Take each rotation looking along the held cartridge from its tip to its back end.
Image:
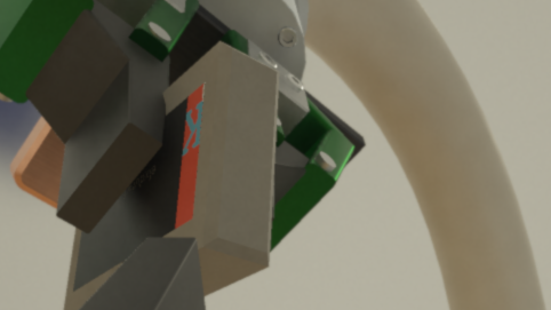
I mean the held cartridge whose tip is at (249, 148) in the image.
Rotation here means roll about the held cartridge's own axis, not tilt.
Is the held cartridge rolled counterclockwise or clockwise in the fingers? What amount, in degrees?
Counterclockwise, 15°

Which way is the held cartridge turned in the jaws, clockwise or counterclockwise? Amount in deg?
Counterclockwise, 15°
